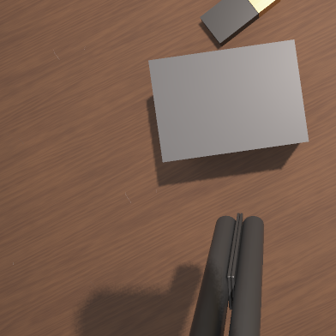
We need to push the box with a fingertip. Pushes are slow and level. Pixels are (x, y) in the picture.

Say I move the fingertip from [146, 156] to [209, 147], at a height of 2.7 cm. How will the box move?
It slides, and turns counterclockwise by about 15° (seen from above).
